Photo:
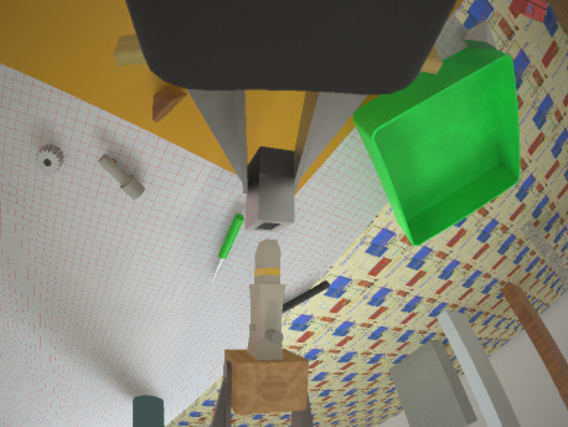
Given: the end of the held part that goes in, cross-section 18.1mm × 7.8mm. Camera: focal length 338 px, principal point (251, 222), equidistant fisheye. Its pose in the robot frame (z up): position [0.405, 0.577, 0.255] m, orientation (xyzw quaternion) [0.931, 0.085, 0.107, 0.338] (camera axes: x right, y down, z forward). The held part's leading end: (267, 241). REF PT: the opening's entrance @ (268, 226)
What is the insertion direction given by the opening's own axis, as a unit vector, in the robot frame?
[0.00, 0.63, -0.78]
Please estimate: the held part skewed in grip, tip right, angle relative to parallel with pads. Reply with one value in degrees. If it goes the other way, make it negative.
0
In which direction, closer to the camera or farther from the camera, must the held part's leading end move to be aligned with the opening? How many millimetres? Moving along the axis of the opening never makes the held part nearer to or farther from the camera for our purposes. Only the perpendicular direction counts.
Can't tell exactly from this view: somewhere between 10.0 mm closer and 4.0 mm farther. I'd look again from closer, or from another side.
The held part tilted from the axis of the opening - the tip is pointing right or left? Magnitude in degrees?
0°
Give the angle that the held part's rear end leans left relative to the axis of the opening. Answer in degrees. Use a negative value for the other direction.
0
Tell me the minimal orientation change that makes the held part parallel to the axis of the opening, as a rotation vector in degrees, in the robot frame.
[0, 0, 0]
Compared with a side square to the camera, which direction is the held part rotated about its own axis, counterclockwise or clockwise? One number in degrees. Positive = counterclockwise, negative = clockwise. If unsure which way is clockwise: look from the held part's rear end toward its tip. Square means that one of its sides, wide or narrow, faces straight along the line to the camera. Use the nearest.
-16
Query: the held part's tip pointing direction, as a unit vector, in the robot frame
[0.00, 0.62, -0.78]
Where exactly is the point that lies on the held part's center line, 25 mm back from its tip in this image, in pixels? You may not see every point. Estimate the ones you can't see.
(266, 291)
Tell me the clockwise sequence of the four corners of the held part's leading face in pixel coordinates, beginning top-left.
(258, 242), (265, 239), (276, 239), (269, 243)
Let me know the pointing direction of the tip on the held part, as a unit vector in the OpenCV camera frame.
[0.03, -0.98, 0.20]
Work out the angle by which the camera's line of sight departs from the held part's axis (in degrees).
81
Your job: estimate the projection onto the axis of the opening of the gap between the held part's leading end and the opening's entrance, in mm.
7.2
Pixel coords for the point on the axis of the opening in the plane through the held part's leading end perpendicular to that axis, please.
(267, 241)
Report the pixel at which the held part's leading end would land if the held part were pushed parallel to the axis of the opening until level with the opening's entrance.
(268, 226)
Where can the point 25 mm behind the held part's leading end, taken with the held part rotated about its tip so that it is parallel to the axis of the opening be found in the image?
(266, 291)
